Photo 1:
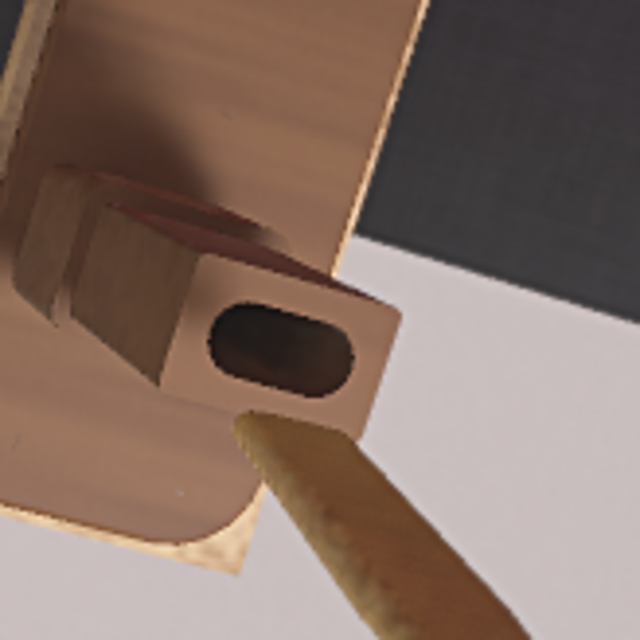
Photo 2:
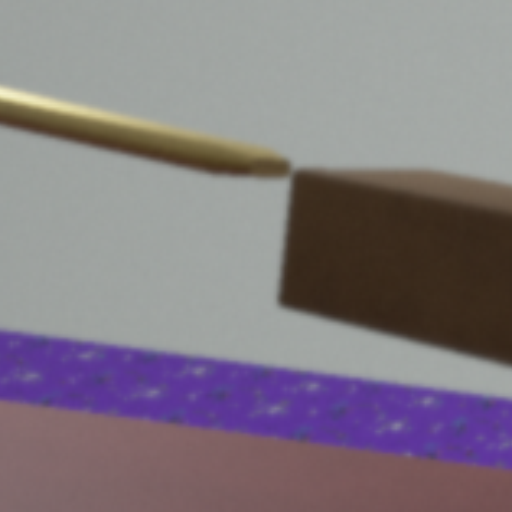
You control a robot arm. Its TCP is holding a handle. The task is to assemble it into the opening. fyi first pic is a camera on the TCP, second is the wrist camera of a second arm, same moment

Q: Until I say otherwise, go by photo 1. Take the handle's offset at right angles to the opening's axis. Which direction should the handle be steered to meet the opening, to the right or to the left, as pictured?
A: It should be steered to the right.
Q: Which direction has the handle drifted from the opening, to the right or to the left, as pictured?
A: It has drifted to the left.
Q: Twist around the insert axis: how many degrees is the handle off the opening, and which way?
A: 3°, counterclockwise
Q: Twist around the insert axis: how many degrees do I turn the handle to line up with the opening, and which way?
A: 3°, clockwise
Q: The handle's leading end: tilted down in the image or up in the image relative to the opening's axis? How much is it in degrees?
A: 0°
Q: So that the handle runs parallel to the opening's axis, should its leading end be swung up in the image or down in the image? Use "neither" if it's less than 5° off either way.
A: neither
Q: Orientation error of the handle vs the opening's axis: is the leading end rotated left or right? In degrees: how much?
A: Right, 8°
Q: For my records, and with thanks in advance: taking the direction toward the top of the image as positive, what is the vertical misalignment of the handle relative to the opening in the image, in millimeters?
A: -4.5 mm
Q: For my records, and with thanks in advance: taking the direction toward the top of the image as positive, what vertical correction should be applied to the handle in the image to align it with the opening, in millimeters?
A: +4.5 mm
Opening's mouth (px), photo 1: (281, 350)
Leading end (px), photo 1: (283, 427)
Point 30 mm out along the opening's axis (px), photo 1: (407, 427)
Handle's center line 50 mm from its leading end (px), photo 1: (437, 616)
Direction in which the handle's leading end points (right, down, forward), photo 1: [0.00, -0.16, 0.99]
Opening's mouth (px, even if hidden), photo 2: (363, 235)
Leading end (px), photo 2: (271, 167)
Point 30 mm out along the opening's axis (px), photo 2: (172, 193)
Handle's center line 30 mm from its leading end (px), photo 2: (61, 120)
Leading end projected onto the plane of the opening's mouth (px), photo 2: (352, 184)
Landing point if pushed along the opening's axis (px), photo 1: (241, 396)
